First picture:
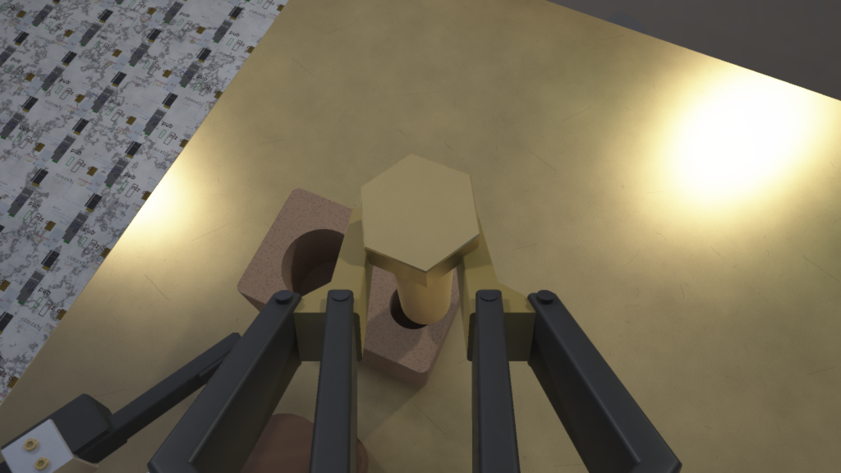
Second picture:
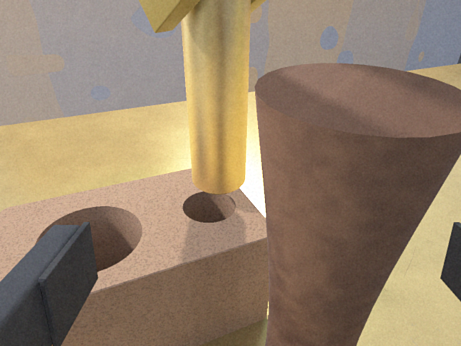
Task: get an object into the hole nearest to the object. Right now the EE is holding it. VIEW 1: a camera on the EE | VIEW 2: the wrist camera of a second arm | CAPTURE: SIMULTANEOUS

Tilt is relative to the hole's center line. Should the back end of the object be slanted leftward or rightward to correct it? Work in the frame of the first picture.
It should be slanted rightward.

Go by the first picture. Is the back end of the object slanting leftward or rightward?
It slants leftward.

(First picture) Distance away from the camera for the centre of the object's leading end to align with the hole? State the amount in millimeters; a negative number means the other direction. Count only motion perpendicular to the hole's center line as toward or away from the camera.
0.5

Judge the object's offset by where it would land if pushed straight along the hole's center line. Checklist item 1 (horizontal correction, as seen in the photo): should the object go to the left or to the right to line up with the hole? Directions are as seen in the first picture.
Left

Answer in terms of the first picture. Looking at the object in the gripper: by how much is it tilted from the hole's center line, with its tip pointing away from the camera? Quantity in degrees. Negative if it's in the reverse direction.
1

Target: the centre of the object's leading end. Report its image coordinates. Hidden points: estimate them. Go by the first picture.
[425, 300]

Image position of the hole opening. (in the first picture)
[413, 305]

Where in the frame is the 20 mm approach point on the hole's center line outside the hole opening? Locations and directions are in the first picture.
[413, 294]

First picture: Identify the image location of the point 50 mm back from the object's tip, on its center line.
[423, 268]

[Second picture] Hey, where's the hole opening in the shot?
[209, 205]

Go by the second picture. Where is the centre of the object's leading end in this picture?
[219, 181]

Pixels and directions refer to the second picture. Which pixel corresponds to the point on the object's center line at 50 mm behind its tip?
[216, 70]

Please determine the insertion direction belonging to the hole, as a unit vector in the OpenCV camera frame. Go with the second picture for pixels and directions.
[-0.01, 0.85, 0.52]

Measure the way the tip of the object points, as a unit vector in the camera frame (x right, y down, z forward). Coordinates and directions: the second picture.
[0.00, 0.83, 0.56]

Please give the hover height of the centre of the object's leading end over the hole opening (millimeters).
10.7 mm

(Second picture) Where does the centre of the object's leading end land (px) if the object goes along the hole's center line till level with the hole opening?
[219, 200]

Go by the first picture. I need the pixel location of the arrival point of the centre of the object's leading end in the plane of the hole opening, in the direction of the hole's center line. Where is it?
[425, 306]

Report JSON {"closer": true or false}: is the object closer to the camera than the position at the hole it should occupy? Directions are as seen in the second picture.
{"closer": false}

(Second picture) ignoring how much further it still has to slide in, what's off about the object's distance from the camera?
it's too far
